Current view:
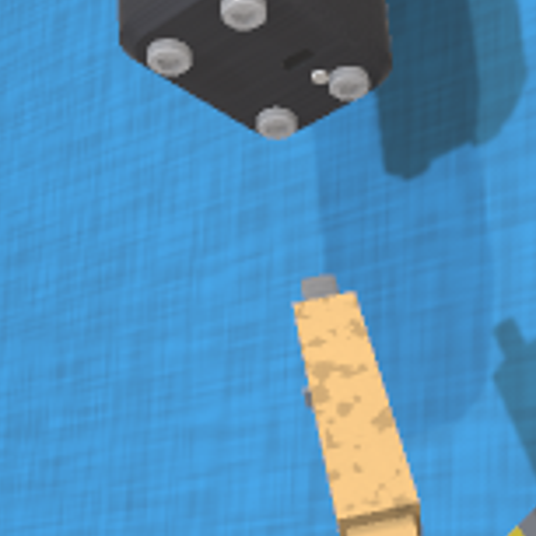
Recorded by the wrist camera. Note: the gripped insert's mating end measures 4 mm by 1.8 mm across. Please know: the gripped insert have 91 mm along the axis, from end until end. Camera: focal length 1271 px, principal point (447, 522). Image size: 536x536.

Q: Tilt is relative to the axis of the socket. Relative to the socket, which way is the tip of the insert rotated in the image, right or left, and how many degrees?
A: Left, 7 degrees

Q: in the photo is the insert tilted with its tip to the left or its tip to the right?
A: left

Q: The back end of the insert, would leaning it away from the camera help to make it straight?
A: Yes

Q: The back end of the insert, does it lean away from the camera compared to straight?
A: No

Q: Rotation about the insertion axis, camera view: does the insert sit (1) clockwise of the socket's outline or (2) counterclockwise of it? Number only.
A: 1

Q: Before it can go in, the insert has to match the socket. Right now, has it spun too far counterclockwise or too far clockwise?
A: clockwise

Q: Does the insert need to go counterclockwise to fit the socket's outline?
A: Yes
